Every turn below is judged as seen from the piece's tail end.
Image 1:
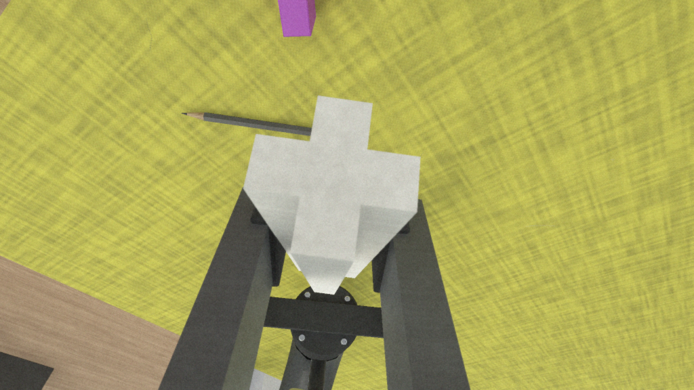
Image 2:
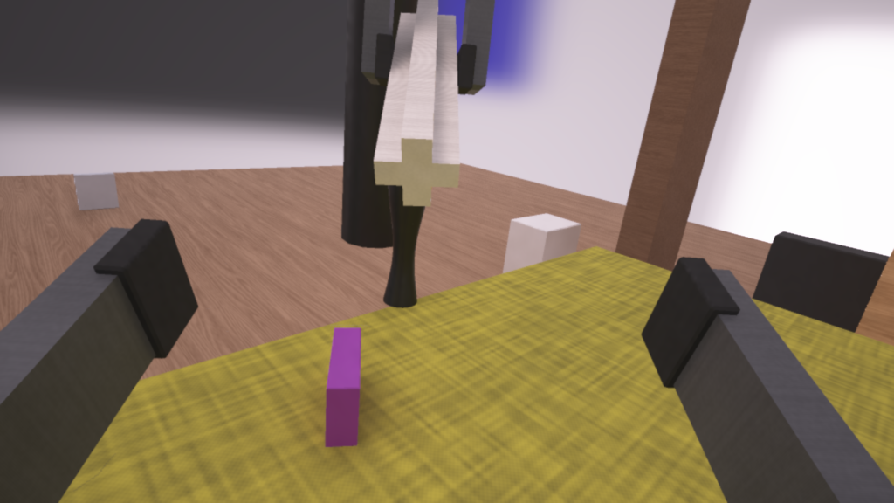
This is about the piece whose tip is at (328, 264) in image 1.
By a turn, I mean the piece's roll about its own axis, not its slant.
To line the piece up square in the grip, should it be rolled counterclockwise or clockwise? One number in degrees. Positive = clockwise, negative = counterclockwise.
-4
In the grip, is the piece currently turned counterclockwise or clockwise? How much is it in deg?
clockwise, 4°
